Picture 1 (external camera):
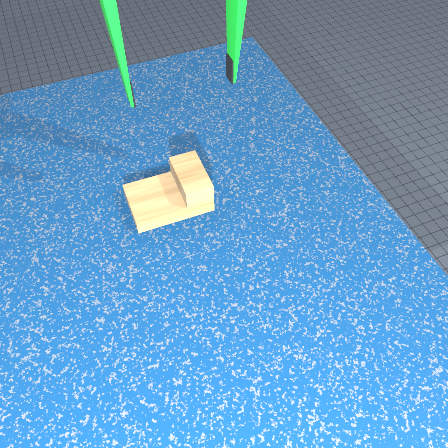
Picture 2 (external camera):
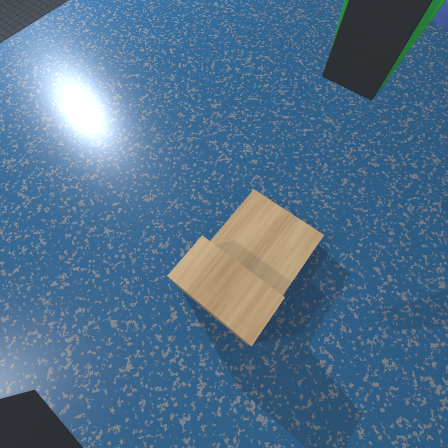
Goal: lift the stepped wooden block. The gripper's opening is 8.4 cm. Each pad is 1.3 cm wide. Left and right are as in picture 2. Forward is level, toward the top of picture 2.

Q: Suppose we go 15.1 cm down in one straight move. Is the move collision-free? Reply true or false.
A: false
